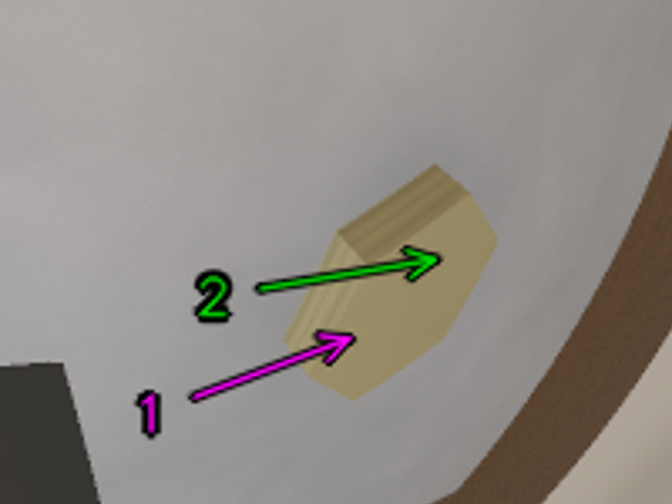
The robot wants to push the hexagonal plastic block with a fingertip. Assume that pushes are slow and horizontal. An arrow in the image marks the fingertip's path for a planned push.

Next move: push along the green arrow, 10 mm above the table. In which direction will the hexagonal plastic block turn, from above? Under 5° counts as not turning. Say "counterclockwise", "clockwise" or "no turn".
clockwise

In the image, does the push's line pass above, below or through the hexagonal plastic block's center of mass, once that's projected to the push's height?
Above it

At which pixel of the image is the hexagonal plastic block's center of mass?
(397, 291)

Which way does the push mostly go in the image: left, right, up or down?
right

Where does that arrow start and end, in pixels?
From (260, 288) to (434, 259)
